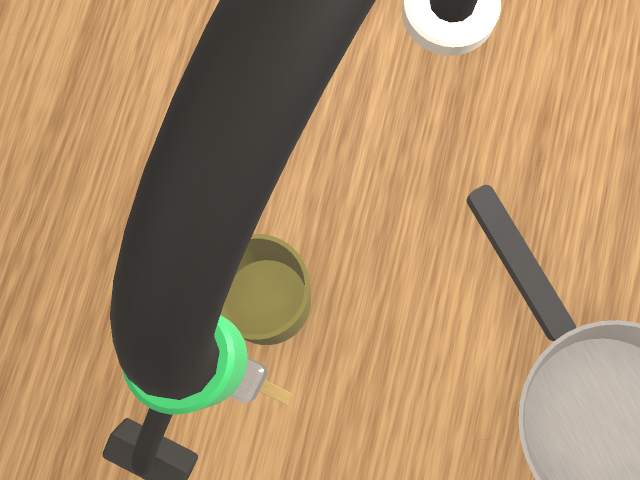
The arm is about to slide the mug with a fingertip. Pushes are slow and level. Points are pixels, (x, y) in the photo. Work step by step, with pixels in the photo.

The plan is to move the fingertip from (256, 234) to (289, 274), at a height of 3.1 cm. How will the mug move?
Center of mass: (257, 289)
Looking along the push, its line passes 2.9 cm left of the center of mass.
Pushing on the left turns it clockwise.
Answer: It slides, and turns clockwise by about 35° (seen from above).
